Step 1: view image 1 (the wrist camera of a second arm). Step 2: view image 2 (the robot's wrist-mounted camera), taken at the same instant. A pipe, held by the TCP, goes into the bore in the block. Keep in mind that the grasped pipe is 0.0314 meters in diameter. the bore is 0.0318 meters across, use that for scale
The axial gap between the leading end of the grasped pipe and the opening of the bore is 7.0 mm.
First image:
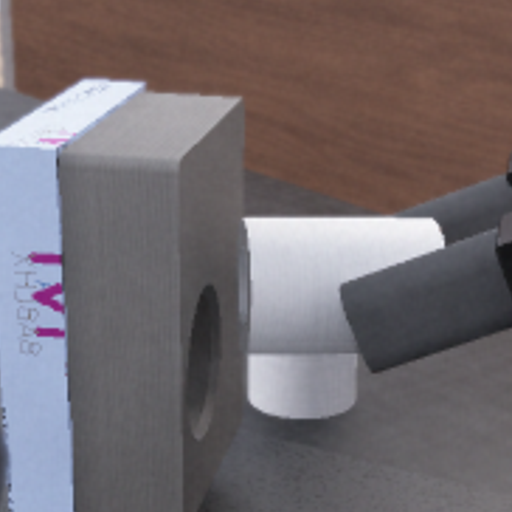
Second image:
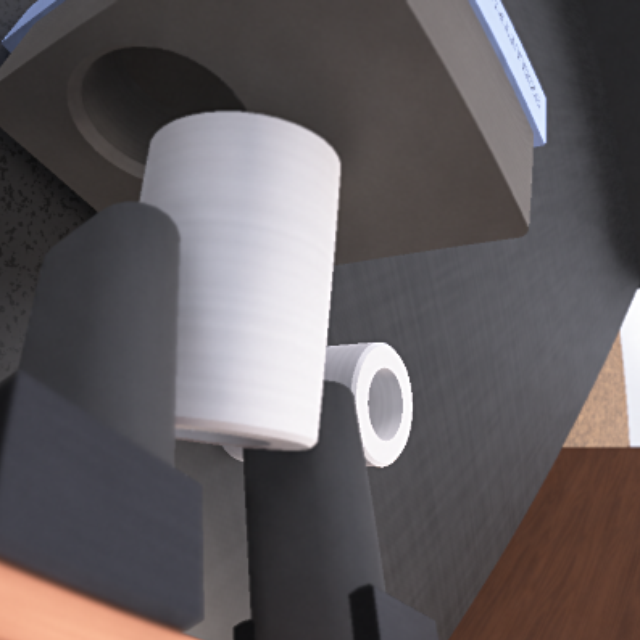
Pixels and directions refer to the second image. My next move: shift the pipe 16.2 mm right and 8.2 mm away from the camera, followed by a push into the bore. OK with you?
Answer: Not yet. That move goes the wrong way. Swing the pipe's tail end 14° left and 11° towards the camera, pivoting on its leading end. Move the pipe 16.2 mm left and 8.2 mm away from the camera. Then slide it straight in.
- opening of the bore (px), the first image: (204, 362)
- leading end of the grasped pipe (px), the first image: (242, 286)
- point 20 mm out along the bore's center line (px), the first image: (290, 368)
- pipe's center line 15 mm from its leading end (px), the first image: (307, 286)
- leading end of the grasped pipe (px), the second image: (244, 162)
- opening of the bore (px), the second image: (158, 123)
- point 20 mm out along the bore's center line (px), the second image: (114, 206)
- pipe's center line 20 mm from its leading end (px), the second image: (230, 275)
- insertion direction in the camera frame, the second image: [0.29, -0.88, 0.38]
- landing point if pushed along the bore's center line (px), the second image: (256, 133)
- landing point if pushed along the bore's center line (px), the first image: (213, 284)

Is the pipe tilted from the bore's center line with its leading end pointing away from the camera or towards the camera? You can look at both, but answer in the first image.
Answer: towards
